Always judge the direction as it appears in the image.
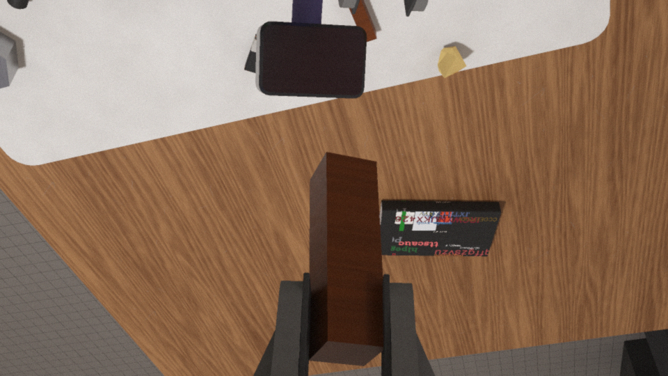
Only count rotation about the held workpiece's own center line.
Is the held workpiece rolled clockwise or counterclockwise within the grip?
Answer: clockwise

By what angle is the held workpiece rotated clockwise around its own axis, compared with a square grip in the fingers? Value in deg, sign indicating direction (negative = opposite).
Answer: +20
